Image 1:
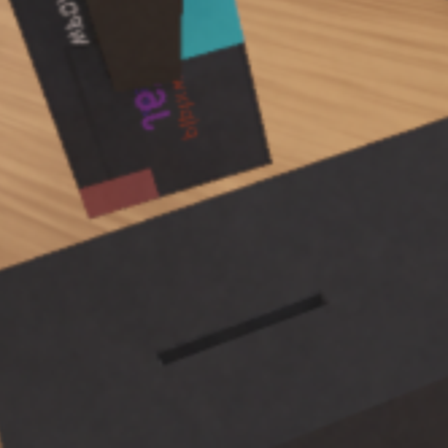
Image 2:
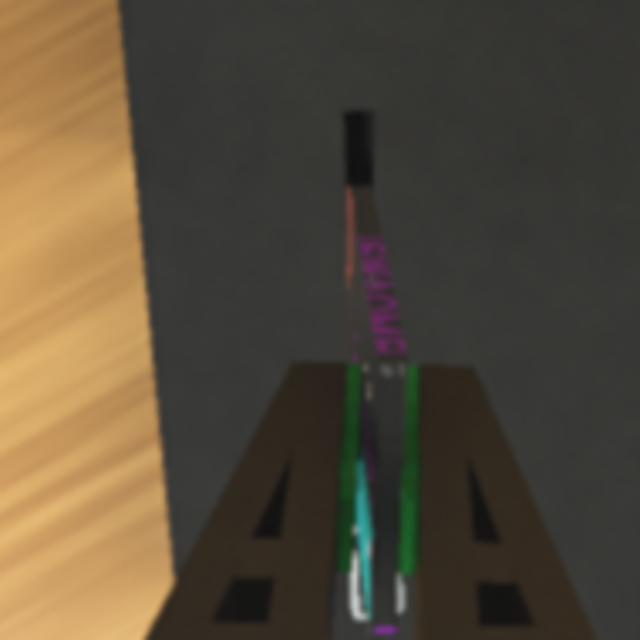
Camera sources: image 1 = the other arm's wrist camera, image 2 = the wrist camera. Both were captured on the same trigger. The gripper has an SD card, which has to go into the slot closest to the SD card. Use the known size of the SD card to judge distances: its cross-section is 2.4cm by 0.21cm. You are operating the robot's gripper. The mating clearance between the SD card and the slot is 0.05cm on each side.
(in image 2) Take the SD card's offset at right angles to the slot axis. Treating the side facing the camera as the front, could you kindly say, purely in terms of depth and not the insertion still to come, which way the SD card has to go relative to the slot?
Toward the back
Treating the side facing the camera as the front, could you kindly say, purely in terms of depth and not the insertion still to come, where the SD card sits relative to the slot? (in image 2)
In front of it
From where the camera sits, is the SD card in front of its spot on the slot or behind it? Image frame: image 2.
in front
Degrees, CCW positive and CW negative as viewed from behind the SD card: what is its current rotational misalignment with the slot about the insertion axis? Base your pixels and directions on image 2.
-3°
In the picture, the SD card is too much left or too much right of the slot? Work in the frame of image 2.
Too much left
